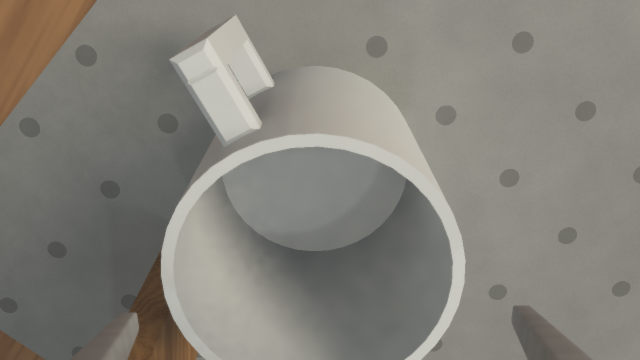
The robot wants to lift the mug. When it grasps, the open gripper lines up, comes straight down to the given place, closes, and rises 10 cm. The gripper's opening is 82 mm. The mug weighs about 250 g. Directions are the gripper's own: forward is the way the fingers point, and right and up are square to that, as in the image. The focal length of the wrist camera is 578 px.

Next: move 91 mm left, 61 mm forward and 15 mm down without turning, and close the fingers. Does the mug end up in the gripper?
No

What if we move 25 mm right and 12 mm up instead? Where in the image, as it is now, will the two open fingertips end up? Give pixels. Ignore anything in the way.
[248, 270] and [637, 263]

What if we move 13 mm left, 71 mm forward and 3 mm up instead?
[157, 186] and [405, 181]

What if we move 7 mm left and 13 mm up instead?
[94, 268] and [484, 261]

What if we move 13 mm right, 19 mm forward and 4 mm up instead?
[210, 259] and [543, 253]
